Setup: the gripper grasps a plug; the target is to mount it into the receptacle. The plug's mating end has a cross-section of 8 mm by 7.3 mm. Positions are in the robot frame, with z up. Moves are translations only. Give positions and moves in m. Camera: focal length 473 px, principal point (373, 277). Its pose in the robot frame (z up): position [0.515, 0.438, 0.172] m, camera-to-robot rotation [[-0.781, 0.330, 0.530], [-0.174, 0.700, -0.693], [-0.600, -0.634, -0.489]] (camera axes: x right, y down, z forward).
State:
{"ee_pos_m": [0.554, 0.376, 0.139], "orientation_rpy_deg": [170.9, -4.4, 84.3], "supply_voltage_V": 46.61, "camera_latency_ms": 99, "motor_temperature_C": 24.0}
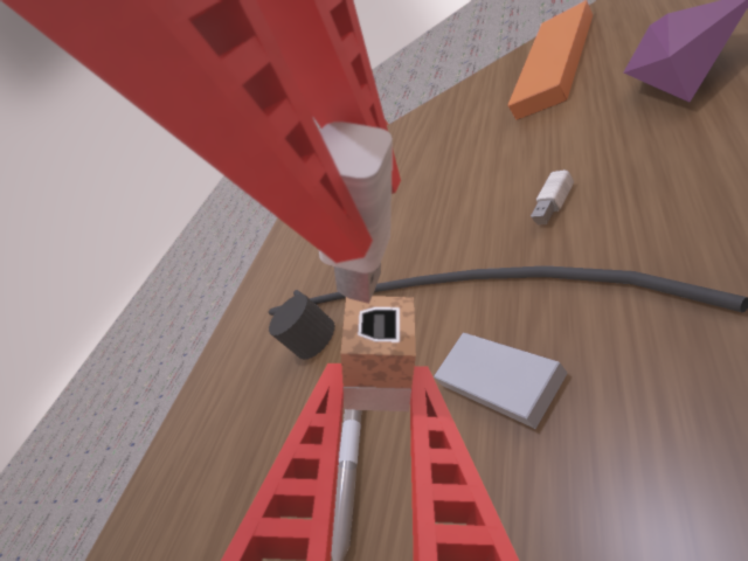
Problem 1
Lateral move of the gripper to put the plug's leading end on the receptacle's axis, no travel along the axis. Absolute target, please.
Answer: [0.550, 0.376, 0.136]
